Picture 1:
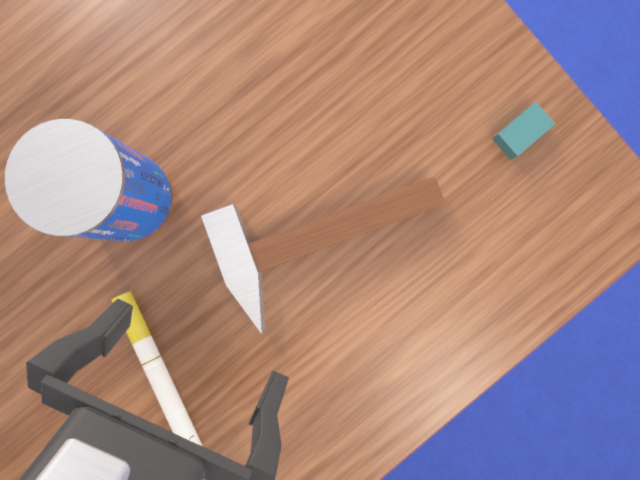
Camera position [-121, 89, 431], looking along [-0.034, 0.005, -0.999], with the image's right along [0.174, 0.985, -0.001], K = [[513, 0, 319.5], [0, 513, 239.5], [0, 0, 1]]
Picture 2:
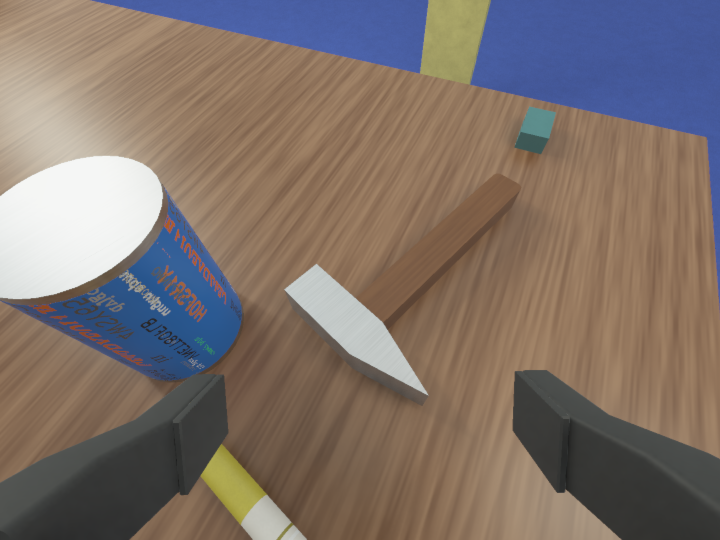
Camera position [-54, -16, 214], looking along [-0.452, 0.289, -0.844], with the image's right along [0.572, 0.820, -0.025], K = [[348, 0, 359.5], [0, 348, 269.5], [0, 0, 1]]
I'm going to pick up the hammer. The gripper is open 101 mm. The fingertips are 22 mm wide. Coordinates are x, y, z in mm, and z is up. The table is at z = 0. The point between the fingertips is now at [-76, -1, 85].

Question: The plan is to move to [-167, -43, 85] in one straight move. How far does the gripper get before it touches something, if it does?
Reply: About 50 mm

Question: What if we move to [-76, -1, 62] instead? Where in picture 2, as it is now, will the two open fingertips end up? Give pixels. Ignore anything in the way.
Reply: [246, 415] and [492, 413]

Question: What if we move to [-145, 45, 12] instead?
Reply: [289, 294] and [442, 292]
